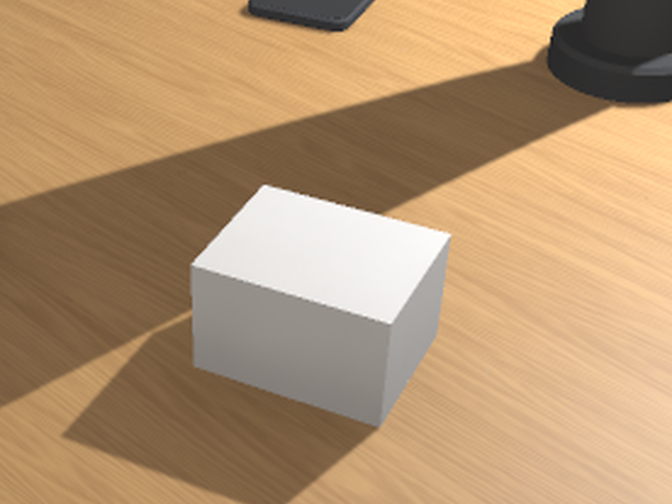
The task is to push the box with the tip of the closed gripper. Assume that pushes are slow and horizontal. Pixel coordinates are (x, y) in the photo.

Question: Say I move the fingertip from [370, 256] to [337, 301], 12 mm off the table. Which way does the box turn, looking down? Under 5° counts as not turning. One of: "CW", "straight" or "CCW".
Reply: straight
